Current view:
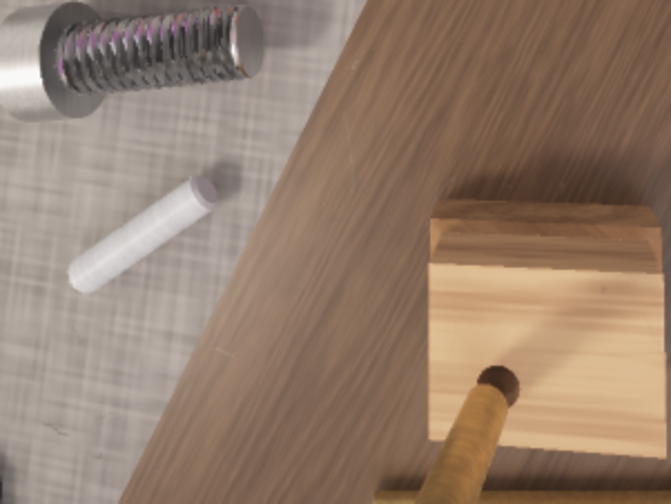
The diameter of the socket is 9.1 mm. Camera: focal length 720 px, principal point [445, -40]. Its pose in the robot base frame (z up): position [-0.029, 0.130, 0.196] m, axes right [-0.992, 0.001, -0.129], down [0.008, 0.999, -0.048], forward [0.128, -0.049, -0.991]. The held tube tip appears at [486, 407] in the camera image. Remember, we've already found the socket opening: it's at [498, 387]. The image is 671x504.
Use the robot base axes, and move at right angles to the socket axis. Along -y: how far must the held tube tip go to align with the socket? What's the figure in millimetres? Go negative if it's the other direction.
0.1
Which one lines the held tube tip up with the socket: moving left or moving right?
Right
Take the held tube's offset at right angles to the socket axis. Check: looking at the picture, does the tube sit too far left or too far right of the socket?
Too far left
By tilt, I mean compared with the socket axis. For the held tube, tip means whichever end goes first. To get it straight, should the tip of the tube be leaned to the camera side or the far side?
Lean it 2° to the camera side.
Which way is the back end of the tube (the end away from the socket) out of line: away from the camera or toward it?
Toward it
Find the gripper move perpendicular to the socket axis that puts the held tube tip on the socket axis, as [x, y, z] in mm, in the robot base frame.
[-1.9, -0.1, 0.0]
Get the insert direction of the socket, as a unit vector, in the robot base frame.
[0.00, 0.00, -1.00]
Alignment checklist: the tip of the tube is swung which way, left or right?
right
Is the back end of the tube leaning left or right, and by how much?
Left, 8°
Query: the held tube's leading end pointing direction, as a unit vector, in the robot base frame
[-0.14, 0.05, -0.99]
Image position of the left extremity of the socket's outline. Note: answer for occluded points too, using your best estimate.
[476, 383]
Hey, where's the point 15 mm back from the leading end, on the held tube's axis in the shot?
[469, 448]
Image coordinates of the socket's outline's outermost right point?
[519, 391]
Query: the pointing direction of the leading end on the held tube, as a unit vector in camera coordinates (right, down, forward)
[0.26, 0.10, 0.96]
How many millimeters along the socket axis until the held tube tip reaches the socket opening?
7.5 mm
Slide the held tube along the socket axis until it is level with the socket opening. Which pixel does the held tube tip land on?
[489, 387]
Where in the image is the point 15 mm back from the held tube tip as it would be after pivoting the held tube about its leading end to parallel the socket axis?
[480, 454]
